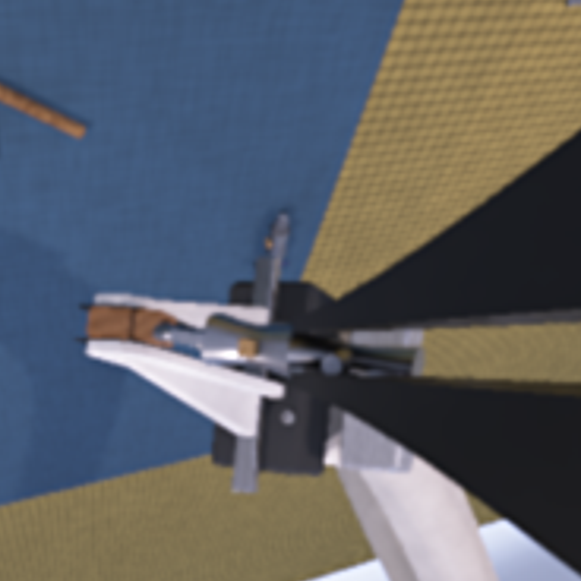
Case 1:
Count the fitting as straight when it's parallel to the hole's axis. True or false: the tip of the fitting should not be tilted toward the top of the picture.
True
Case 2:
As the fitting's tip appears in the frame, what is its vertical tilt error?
Tip tilted up
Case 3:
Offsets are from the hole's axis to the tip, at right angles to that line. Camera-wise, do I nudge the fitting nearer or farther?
farther
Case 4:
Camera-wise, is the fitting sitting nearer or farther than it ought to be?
nearer
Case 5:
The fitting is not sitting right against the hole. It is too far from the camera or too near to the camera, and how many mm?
Too near to the camera, by 10.2 mm.
